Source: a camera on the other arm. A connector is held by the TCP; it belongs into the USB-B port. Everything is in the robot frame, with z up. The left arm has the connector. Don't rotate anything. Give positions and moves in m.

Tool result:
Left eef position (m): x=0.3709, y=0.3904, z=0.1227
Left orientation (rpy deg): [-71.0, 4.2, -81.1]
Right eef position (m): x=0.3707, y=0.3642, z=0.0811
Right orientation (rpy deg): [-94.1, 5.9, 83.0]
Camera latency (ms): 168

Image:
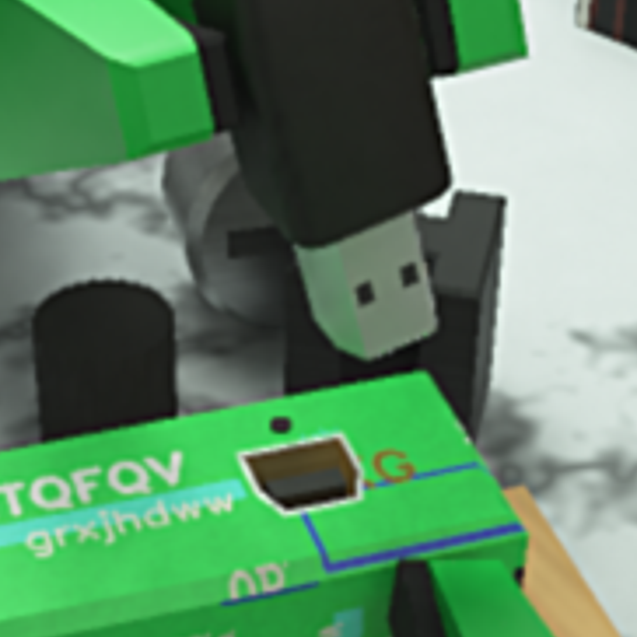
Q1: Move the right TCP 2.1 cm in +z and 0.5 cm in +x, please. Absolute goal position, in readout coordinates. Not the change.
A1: x=0.3757, y=0.3642, z=0.1021
